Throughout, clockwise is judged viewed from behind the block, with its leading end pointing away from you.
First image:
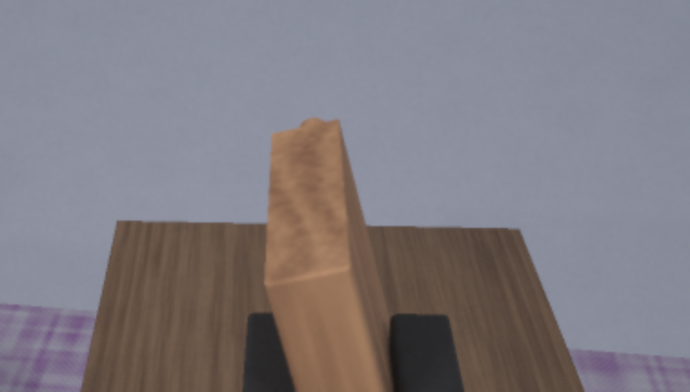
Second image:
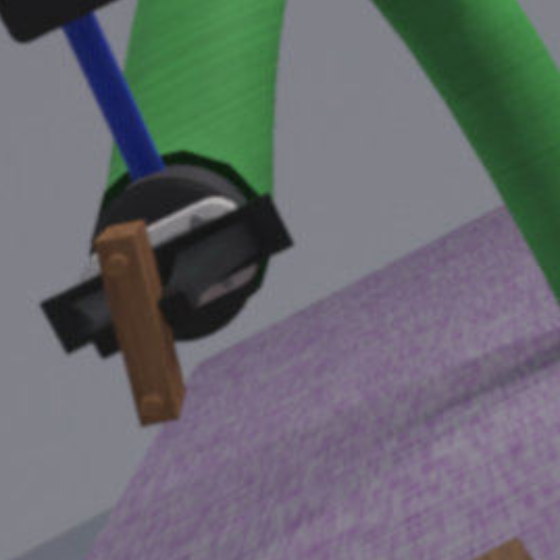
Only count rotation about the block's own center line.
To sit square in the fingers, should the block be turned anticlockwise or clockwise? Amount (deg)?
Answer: clockwise, 14 degrees
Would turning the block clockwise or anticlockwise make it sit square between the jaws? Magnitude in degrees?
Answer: clockwise, 14 degrees
